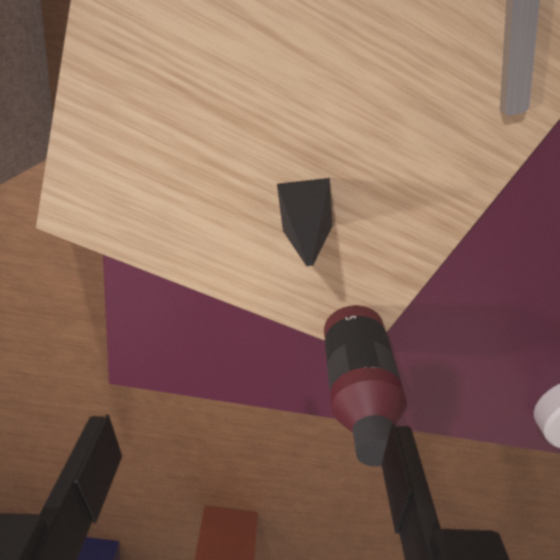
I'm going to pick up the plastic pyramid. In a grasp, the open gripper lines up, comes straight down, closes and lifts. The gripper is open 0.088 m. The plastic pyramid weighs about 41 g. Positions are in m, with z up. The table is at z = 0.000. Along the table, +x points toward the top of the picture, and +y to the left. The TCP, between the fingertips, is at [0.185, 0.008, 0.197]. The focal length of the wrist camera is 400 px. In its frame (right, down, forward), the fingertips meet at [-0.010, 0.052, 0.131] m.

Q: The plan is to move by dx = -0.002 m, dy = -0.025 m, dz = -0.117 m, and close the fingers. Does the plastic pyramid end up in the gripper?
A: Yes.
